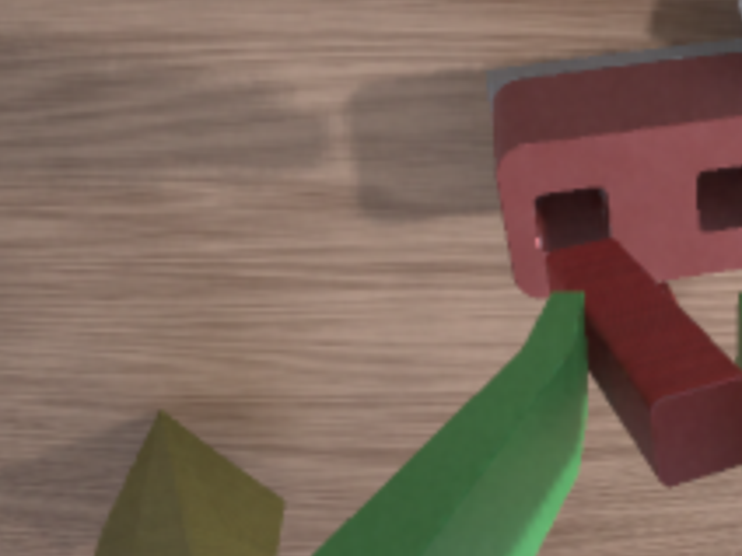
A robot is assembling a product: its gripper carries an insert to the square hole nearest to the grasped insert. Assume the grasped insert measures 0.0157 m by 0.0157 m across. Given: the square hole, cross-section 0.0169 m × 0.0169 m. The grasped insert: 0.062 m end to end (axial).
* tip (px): (586, 279)
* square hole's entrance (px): (572, 221)
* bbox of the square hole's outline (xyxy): [531, 185, 612, 255]
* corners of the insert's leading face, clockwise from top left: (543, 252), (618, 235), (627, 305), (554, 323)
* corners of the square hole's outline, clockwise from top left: (531, 196), (606, 185), (612, 245), (540, 255)
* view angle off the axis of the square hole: 36°
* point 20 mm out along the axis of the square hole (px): (582, 275)
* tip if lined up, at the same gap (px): (587, 301)
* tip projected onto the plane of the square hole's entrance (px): (571, 200)
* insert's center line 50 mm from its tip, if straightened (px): (624, 472)
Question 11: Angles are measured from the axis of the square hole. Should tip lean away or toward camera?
toward
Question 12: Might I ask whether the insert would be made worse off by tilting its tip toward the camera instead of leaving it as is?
No
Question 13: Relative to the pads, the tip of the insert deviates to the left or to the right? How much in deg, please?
left, 20°
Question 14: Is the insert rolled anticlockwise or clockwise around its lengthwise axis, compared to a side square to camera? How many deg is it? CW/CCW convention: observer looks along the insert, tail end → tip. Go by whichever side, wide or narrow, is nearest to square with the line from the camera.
clockwise, 27°
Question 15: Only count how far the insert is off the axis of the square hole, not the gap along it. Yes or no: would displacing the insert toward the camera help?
No
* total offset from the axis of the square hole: 6 mm
